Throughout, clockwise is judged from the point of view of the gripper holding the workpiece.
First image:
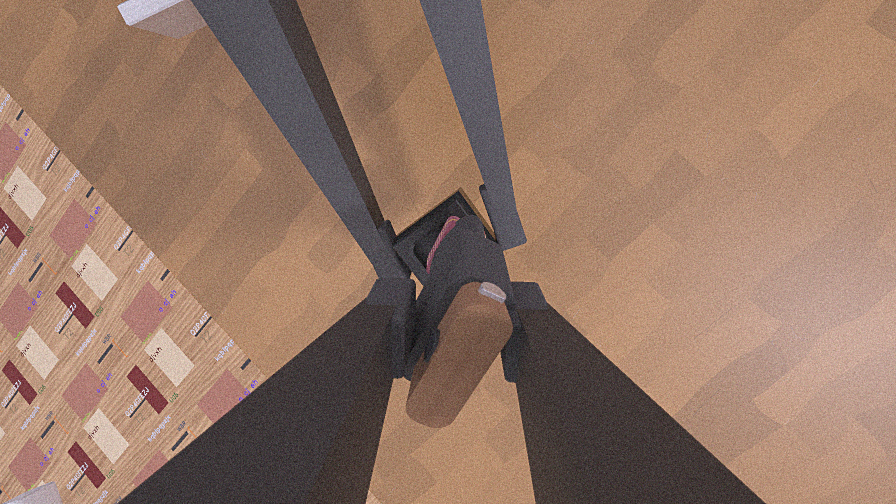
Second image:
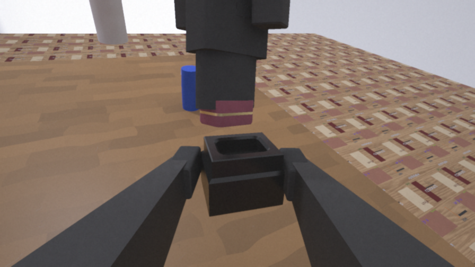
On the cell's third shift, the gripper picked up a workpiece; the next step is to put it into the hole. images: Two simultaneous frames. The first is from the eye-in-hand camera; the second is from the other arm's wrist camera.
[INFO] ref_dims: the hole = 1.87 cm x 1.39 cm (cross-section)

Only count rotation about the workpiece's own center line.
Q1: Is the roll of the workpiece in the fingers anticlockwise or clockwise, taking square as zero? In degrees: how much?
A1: 25 deg clockwise
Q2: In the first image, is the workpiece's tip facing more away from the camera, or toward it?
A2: Away
